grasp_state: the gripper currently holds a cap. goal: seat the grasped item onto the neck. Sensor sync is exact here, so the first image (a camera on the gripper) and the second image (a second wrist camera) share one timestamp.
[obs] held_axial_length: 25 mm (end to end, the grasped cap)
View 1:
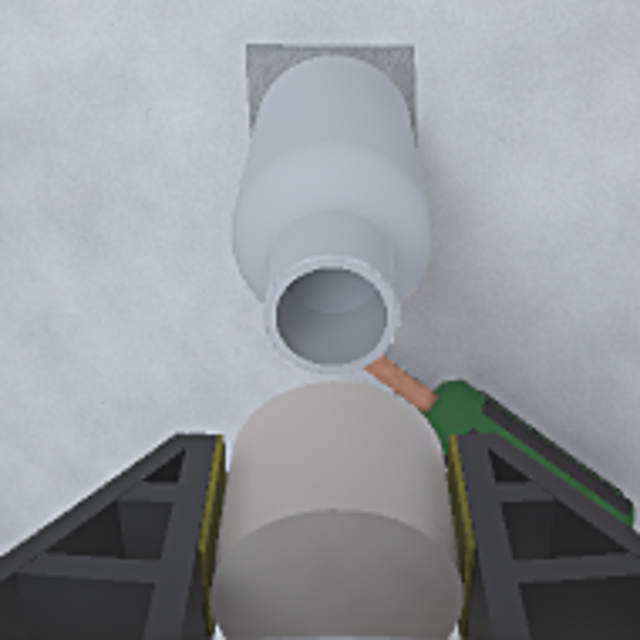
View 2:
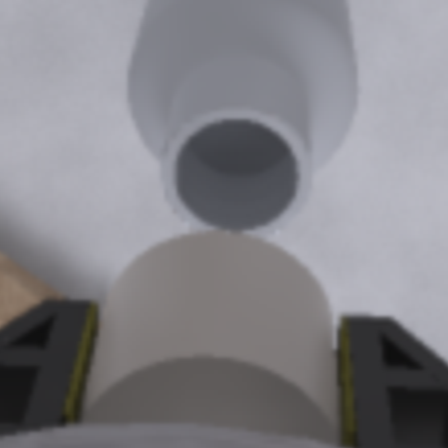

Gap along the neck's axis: 40.6 mm
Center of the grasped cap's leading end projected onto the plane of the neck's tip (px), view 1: (336, 318)
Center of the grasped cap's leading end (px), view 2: (218, 331)
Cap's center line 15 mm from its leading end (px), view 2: (211, 410)
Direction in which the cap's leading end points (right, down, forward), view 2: [0.05, -0.43, 0.90]
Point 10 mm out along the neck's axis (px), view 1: (331, 348)
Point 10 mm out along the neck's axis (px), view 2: (234, 208)
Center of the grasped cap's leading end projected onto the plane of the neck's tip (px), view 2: (230, 175)
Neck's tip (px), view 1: (331, 317)
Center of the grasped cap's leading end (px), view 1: (336, 469)
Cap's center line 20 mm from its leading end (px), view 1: (336, 574)
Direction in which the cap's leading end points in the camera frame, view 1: [0.00, -0.25, 0.97]
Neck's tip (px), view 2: (236, 176)
